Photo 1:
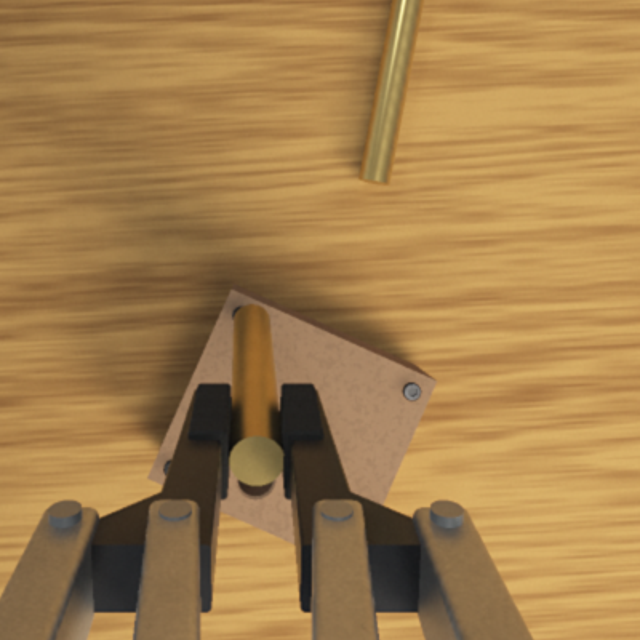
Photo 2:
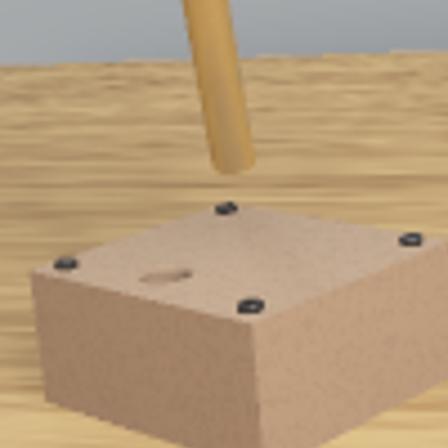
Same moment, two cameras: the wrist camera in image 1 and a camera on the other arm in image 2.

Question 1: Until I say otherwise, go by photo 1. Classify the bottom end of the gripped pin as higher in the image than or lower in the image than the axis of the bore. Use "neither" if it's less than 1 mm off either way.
higher
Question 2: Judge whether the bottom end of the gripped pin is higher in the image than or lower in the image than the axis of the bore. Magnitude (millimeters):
higher, 44.9 mm
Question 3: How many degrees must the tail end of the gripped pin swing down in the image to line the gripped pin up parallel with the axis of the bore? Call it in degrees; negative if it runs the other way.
-15
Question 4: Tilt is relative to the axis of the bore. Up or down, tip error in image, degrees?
Up 15°
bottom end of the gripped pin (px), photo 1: (251, 321)
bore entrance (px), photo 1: (255, 478)
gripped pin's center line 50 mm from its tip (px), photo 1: (255, 408)
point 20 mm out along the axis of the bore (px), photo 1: (255, 502)
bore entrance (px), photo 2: (164, 274)
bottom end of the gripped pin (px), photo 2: (234, 164)
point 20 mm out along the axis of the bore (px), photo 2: (154, 176)
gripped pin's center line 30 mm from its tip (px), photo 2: (212, 39)
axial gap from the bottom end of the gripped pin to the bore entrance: 11.1 mm
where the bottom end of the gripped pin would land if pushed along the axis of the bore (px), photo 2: (238, 212)
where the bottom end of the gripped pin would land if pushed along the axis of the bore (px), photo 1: (251, 317)
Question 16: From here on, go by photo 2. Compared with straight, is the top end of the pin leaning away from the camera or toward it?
Toward
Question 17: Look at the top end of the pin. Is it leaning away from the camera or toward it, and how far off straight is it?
Toward the camera, 14 degrees
